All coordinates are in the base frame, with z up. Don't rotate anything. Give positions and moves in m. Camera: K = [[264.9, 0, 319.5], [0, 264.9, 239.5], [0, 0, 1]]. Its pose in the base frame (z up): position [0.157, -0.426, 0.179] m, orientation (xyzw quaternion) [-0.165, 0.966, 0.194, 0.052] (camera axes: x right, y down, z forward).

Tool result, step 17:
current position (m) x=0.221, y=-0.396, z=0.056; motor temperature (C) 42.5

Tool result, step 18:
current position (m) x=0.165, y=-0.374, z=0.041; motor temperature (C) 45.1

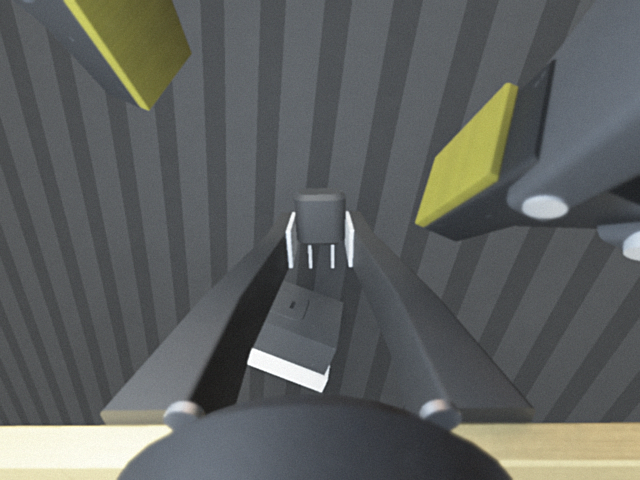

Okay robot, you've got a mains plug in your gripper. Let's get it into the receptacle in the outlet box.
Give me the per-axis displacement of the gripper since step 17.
x=-0.056, y=0.022, z=-0.015

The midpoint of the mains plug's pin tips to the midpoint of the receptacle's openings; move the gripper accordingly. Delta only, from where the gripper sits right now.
x=0.015, y=0.029, z=0.006
